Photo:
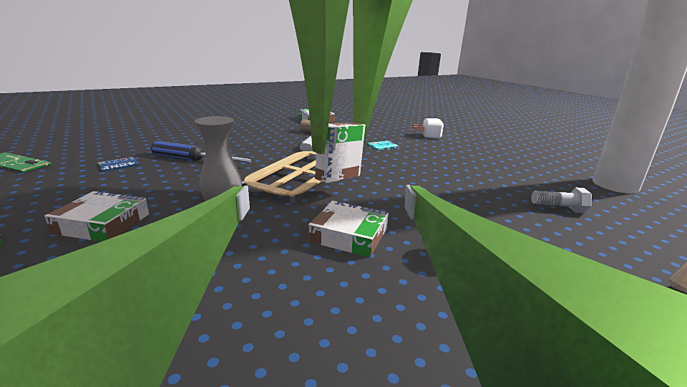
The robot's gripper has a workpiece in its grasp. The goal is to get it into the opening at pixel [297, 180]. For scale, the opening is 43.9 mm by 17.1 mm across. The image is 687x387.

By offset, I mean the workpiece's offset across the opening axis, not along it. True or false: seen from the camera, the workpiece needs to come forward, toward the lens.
False
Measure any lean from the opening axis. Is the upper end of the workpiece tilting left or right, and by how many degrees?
Right, 3.0 degrees
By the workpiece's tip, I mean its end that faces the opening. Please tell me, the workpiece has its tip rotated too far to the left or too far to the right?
Too far to the left.
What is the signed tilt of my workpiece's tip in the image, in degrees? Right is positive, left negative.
-3.0°
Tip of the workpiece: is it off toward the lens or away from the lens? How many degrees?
Toward the lens, 5.2°
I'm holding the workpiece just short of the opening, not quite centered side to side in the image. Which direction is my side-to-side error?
Rightward.
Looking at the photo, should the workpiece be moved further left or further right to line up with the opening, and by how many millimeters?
Further left, 35 mm
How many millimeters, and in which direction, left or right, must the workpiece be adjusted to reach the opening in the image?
35 mm, left
